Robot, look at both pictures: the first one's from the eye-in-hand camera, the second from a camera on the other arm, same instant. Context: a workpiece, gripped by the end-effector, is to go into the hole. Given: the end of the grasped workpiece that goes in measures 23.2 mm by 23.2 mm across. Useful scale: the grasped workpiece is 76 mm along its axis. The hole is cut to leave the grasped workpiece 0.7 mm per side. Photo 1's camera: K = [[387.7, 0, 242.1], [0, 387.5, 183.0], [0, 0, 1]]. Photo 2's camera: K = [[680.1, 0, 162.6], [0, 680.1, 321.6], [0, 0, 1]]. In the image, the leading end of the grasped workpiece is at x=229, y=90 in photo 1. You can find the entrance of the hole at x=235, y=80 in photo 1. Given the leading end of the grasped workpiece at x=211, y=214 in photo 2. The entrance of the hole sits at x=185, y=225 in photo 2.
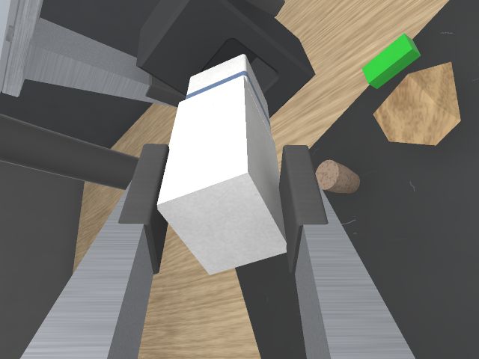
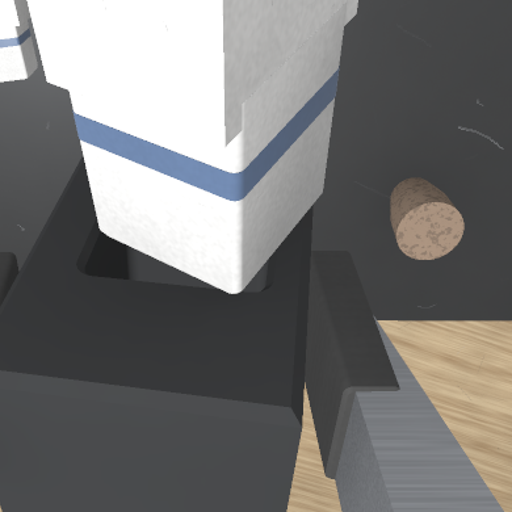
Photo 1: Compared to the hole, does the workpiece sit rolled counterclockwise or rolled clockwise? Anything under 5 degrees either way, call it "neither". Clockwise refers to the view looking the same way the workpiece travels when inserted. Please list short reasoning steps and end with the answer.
Across its tip, its midline runs from x=204, y=101 to x=255, y=79
Matched to the hole, that would run from x=212, y=109 to x=248, y=69
So it's rolled about 26° clockwise
So: clockwise
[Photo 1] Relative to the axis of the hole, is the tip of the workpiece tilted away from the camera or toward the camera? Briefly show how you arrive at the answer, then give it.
If it were straight, the workpiece would be seen about 34° from end-on
It's seen about 26° from end-on
Its rear end leans 34 - 26 = 8° toward the camera, so its tip points away from the camera
So: away
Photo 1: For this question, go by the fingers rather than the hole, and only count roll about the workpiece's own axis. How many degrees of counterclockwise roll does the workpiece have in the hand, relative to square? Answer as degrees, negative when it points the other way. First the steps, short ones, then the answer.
Across its tip, its midline runs from x=204, y=101 to x=255, y=79
Square in the fingers, that would run from x=201, y=90 to x=257, y=90
So it's rolled about 25° counterclockwise
So: 25
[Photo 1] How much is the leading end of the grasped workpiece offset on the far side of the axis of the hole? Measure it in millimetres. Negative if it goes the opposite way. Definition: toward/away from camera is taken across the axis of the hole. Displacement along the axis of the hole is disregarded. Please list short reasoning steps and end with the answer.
Photo 1: tip at x=229, y=90, hole at x=235, y=80
Photo 2: tip at x=211, y=214, hole at x=185, y=225
Let g be the gap along the axis, d the offset away from photo 1's camera, and s the offset to the right in photo 1
s ≈ -2.8 mm
In photo 1 it looks 3.2 mm out along the axis: 0.53 g + 0.84 d + 0.01 s = 3.2
In photo 2 it looks 1.6 mm out along the axis: 0.82 g + 0.37 d + 0.44 s = 1.6
Solving: g = 2.4 mm, d = 2.3 mm
So: 2.3
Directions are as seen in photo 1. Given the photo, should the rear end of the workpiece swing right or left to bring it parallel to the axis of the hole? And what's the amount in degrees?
5 degrees right
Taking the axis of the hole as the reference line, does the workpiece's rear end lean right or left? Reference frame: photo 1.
left
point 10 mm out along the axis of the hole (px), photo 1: x=238, y=95
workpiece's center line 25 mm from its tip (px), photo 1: x=228, y=122
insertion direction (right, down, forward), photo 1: [-0.12, -0.72, 0.68]
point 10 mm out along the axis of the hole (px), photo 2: x=185, y=163
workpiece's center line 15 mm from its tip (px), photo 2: x=208, y=124
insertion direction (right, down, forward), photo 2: [0.02, 0.73, 0.68]
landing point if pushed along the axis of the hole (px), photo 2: x=211, y=228
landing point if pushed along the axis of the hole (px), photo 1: x=229, y=87
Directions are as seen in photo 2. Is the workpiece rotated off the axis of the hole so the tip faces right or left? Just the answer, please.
right
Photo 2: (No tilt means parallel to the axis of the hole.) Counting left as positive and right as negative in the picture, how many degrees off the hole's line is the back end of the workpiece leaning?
3°
